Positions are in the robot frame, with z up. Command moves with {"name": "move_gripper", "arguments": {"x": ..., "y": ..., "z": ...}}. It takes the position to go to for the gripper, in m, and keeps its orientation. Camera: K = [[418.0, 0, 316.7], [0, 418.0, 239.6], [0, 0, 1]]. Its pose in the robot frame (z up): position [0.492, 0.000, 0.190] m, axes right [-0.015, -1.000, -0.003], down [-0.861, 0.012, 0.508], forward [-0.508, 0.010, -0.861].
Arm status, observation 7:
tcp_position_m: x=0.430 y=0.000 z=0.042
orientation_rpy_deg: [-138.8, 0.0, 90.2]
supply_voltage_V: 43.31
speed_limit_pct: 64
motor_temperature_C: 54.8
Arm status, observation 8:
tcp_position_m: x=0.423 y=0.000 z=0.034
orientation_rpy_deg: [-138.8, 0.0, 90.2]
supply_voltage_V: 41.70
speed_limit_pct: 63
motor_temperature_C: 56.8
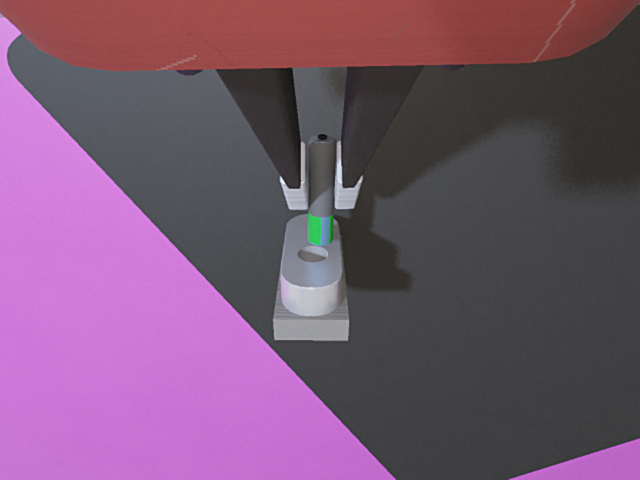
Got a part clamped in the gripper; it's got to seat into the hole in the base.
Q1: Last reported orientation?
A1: [-138.8, 0.0, 90.2]

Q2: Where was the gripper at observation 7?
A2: x=0.430 y=0.000 z=0.042
